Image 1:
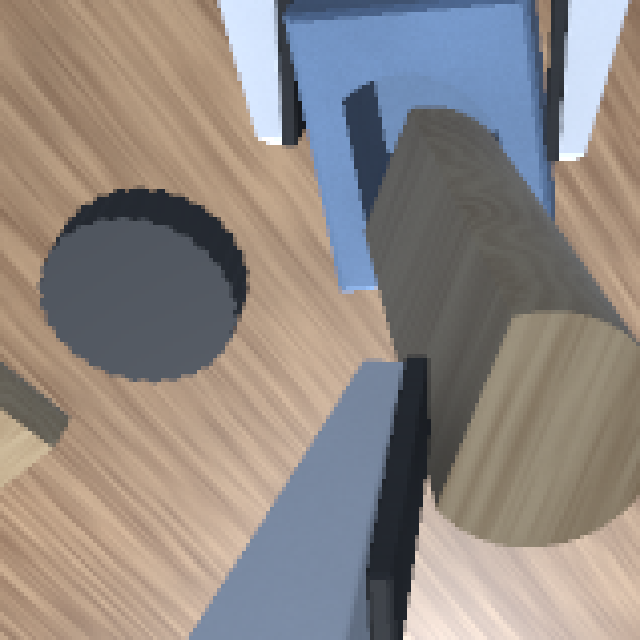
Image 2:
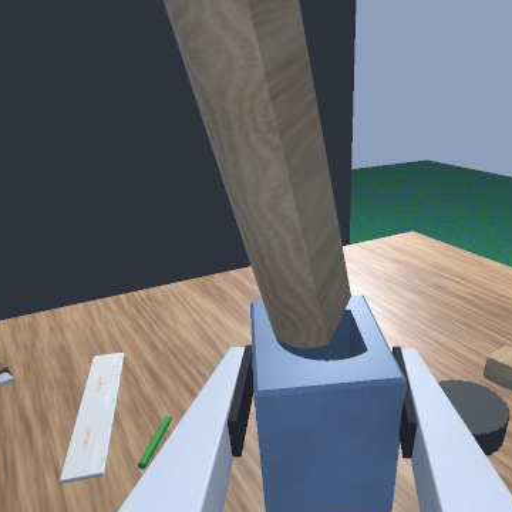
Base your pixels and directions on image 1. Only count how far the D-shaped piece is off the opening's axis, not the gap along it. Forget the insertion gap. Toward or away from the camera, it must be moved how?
Toward the camera

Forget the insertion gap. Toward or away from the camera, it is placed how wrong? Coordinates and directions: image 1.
Too far away from the camera

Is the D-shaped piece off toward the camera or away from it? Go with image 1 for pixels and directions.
away

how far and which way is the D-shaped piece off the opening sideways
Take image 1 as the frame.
3.8 mm right

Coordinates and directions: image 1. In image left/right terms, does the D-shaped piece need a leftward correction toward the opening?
Yes

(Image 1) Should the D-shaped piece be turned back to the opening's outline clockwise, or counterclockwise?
counterclockwise

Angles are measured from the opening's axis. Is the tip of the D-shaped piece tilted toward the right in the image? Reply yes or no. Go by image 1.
no

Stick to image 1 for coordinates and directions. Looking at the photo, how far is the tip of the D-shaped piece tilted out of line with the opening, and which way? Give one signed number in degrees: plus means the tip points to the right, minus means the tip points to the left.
-9.0°

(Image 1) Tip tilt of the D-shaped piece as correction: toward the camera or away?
As correction, the tip should be tilted 10.2° toward the camera.
